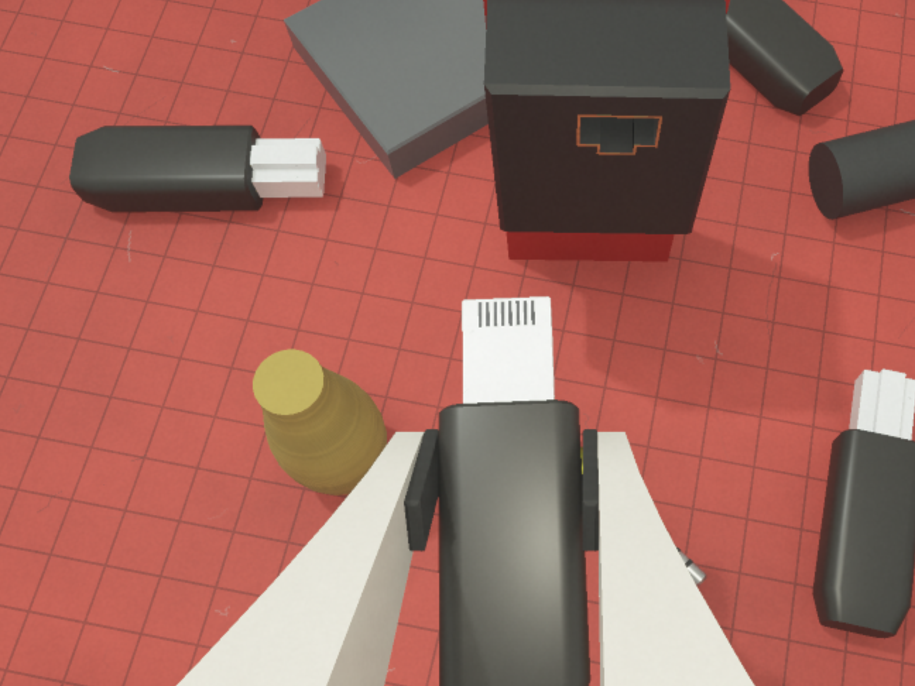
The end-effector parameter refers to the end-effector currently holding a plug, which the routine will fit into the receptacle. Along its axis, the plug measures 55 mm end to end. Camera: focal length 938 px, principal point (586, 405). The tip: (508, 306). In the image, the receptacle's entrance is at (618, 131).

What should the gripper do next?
Swing the plug's tail end 3° left and 4° towards the camera, pivoting on its tip. Move the plug 15.8 mm right and 6.6 mm away from the camera. Then push it straight in.

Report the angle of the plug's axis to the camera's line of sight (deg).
69

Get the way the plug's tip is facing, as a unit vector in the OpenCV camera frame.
[-0.04, -0.96, 0.26]

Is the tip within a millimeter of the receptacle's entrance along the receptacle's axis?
no

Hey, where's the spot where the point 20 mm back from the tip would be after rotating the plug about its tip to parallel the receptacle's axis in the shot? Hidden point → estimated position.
(503, 447)

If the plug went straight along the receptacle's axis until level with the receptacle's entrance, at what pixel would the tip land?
(514, 102)

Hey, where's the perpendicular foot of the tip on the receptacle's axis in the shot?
(621, 327)

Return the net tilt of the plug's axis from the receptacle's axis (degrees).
5
